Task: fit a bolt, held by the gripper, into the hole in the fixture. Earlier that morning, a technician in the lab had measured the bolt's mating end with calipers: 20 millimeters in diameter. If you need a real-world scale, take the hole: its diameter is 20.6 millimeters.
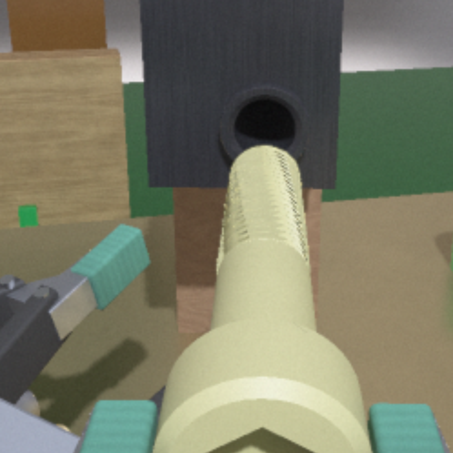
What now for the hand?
It's lined up and straight, so guide it straight in.
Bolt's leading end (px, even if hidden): (264, 177)
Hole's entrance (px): (264, 131)
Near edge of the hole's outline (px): (265, 100)
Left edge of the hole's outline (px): (233, 130)
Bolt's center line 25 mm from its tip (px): (264, 212)
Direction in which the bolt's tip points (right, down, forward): [0.02, -0.36, 0.93]
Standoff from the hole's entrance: 44 mm
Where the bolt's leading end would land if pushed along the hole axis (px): (264, 131)
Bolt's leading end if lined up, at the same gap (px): (264, 177)
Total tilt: 0 degrees
